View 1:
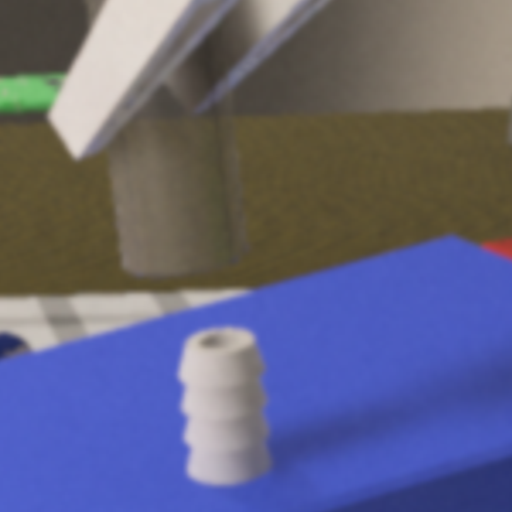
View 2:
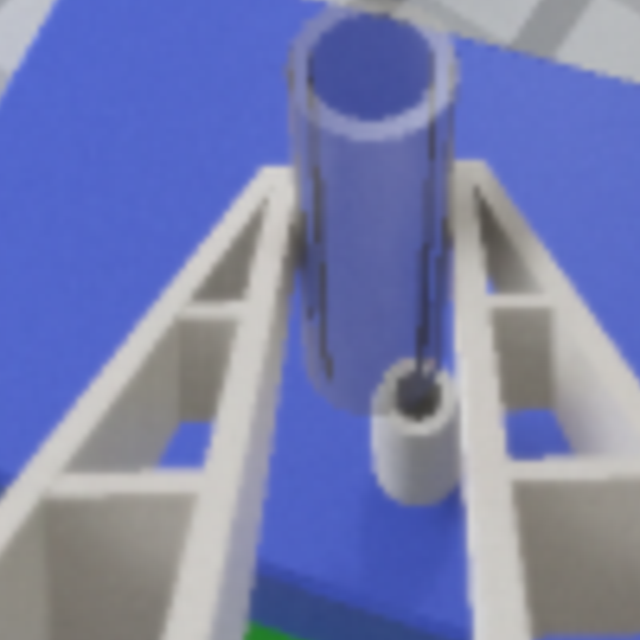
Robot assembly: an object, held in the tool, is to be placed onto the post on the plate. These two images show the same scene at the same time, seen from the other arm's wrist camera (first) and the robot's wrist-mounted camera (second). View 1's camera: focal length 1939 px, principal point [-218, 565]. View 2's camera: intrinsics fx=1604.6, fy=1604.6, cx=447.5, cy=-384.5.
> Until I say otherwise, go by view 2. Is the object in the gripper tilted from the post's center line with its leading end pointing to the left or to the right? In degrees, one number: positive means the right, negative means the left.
-1
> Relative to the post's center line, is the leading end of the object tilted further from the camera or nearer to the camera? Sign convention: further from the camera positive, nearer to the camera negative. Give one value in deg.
-4
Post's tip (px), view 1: [219, 340]
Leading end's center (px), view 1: [185, 259]
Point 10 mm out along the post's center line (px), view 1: [212, 249]
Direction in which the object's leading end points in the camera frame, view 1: [0.20, 0.91, 0.37]
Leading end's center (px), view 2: [373, 347]
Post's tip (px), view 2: [417, 395]
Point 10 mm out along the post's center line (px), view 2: [417, 348]
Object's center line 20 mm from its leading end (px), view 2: [372, 219]
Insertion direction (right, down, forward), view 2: [-0.01, 0.74, 0.67]
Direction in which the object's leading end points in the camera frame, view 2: [-0.03, 0.79, 0.61]
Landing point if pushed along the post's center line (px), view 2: [376, 395]
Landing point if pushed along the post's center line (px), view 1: [193, 352]
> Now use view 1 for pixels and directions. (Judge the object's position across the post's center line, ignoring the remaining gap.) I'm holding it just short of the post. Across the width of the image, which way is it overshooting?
To the left.
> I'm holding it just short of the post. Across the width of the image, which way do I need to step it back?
To the right.
